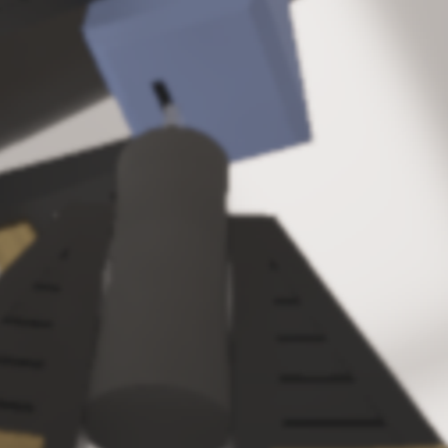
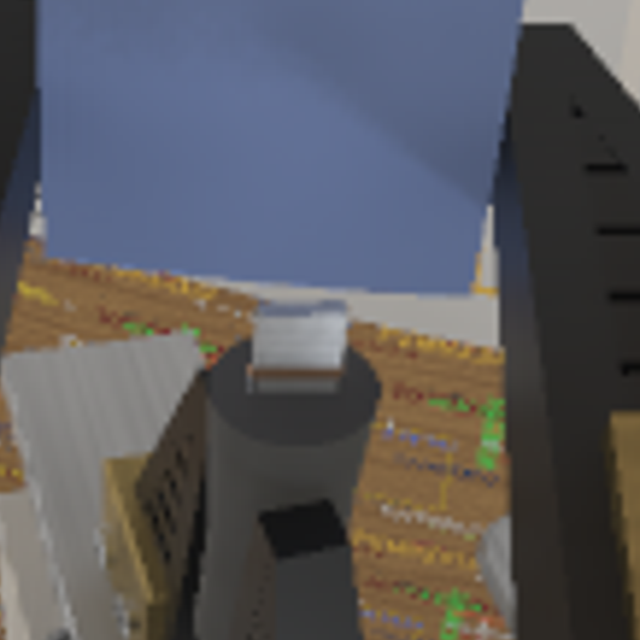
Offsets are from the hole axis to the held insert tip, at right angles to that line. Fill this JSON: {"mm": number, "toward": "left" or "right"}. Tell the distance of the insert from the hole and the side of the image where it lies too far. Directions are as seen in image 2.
{"mm": 1.7, "toward": "right"}
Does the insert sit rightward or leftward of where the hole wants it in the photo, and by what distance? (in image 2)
Rightward, 1.7 mm
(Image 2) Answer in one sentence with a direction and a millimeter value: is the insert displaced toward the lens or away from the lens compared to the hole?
It is displaced 2.3 mm away from the lens.
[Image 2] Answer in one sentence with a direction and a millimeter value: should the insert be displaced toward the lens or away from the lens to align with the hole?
It should be displaced 2.3 mm toward the lens.
